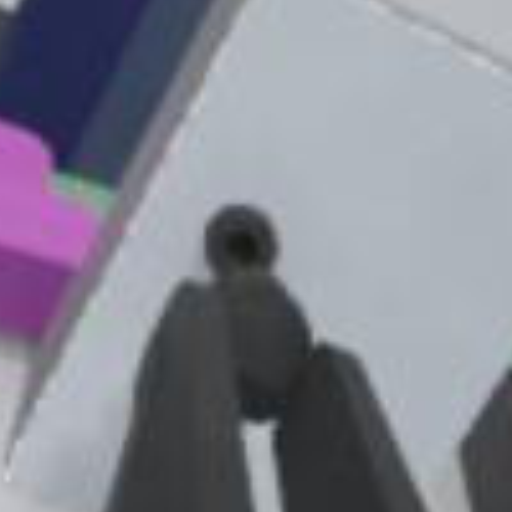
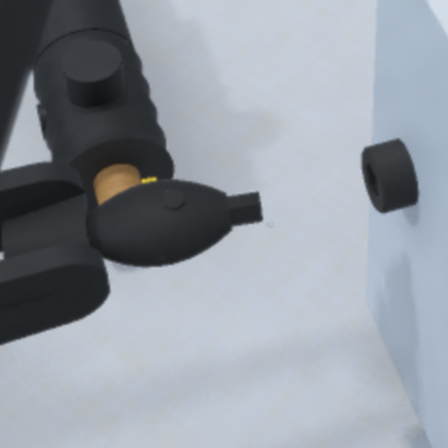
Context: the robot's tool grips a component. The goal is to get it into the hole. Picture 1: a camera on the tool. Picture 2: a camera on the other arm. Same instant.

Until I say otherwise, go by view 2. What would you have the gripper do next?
Swing the component's back end 6.4° down in the image and 5.9° closer to the camera, pivoting on its tip. Shift the component 1 mm down in the image and 2 mm farther from the camera. Then guide it straight in.

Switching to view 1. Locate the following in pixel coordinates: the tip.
[262, 285]

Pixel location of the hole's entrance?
[241, 250]

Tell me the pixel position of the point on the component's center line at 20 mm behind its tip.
[251, 335]

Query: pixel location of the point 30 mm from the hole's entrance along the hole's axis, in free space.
[256, 328]

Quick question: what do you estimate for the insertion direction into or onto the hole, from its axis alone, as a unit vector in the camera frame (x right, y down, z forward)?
[-0.03, -0.29, 0.96]

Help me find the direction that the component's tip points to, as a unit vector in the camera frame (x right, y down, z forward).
[0.11, -0.23, 0.97]

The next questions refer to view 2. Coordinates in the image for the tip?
[260, 206]

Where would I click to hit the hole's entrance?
[371, 181]

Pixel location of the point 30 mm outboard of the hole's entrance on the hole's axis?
[190, 231]

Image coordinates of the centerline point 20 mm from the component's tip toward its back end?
[130, 227]

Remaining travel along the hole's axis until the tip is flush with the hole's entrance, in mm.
19 mm

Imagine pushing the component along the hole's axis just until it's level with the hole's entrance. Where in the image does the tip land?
[373, 175]

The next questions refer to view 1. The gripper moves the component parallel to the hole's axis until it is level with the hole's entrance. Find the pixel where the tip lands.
[252, 240]

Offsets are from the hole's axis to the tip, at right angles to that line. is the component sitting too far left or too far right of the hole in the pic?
too far right

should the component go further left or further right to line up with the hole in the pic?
further left

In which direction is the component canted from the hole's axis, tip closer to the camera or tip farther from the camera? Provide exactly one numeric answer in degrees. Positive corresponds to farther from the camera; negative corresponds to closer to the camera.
4.9
